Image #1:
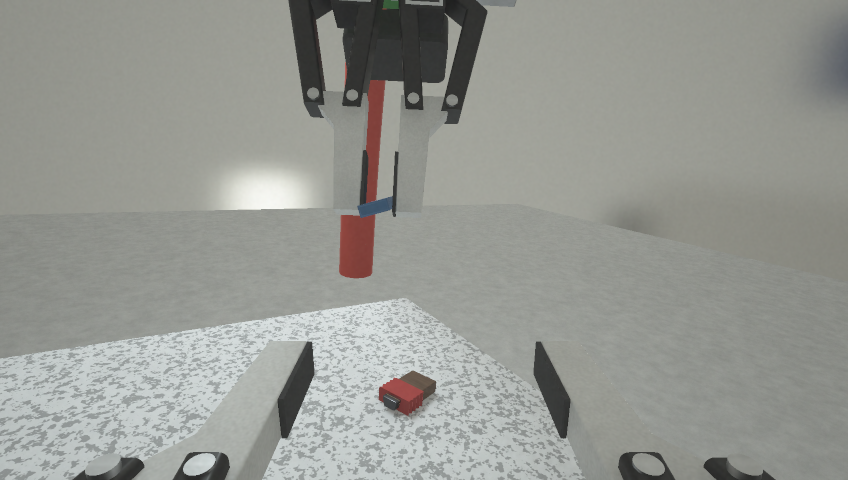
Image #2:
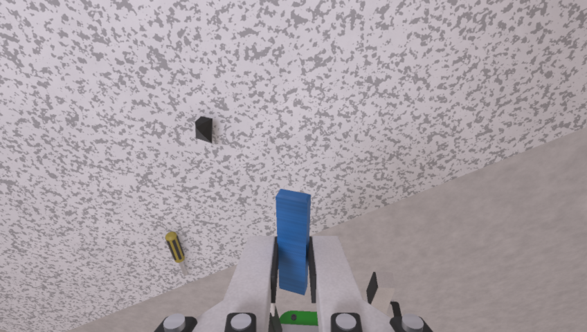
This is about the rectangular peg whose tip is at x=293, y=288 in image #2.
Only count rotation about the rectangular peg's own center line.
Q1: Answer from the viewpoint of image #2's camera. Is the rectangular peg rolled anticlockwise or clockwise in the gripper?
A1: Clockwise
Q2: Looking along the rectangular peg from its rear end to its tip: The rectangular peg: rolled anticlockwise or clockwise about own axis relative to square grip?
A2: Clockwise
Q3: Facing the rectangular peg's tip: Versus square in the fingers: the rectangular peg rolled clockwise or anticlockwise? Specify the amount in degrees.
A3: Anticlockwise, 18°
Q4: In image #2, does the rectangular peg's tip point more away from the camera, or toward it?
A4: Away
